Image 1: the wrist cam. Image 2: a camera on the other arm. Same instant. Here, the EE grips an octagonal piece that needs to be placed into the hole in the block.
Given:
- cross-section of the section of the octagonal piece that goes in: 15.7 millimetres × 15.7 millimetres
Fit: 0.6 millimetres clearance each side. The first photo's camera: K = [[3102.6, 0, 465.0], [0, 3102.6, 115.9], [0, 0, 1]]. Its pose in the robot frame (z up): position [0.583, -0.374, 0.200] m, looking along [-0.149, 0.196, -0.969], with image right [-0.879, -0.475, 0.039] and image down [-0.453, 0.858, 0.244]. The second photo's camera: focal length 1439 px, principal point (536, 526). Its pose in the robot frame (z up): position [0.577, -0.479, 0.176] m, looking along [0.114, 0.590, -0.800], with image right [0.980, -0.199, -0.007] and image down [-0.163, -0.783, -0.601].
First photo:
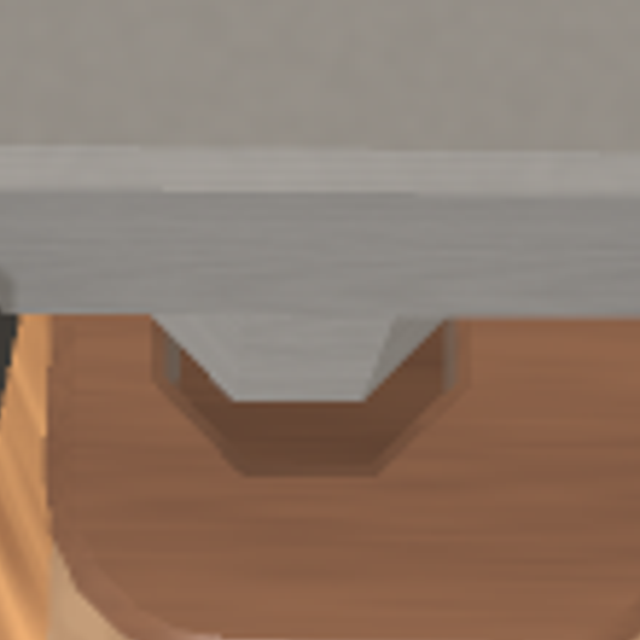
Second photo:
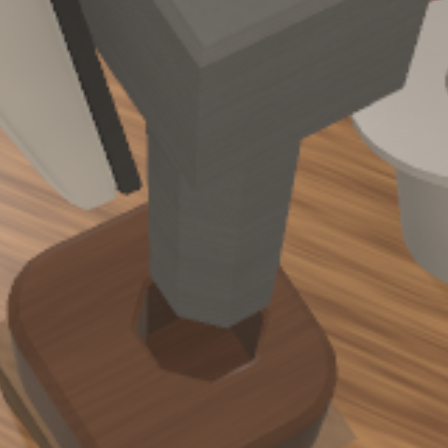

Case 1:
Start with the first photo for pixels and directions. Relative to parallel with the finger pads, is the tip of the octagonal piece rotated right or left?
left

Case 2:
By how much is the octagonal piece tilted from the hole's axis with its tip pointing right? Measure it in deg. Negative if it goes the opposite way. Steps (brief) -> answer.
Tip at (298, 251)
50 mm back along its center line: (343, 12)
If it were straight, that would be at (294, 27)
The difference has a component of 48.7 px right
At about 27.4 px/mm, that's 48.7 / 27.4 = 1.8 mm
Its back end leans asin(1.8 / 50) = 2° that way, so its tip points left
=> -2

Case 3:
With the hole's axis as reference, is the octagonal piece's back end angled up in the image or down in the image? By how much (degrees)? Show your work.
Tip at (298, 251)
50 mm back along its center line: (343, 12)
If it were straight, that would be at (294, 27)
The difference has a component of 15.4 px up in the image
At about 26.61 px/mm, that's 15.4 / 26.61 = 0.6 mm
Its back end leans asin(0.6 / 50) = 1° that way, so its tip points down in the image
=> up, 1°

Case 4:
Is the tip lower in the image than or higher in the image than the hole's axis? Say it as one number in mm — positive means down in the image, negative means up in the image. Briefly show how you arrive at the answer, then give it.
Tip at (298, 251), hole at (312, 316)
Gap along the axis ≈ 18.2 mm
Pushed straight in, it lands at (299, 303)
Its miss has a component of 13.3 px up in the image
Scale that way ≈ 17.1 px/mm
Offset = 13.3 / 17.1 = 0.8 mm
=> -0.8
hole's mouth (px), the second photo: (201, 320)
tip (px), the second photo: (215, 268)
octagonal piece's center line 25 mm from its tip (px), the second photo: (222, 180)
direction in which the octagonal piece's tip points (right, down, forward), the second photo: [-0.24, 0.24, 0.94]
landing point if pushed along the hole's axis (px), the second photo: (208, 322)
